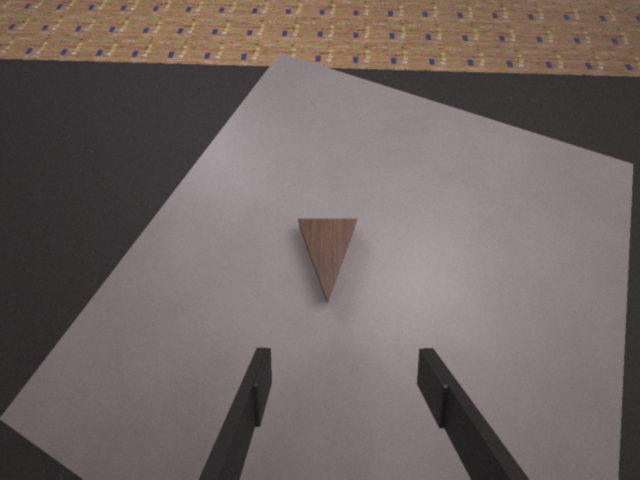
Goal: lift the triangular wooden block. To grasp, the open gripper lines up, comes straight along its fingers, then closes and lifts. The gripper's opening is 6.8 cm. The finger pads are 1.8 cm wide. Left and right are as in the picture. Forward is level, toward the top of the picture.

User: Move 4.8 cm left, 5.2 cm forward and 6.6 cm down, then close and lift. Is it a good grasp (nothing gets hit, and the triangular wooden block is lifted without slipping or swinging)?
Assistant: No.
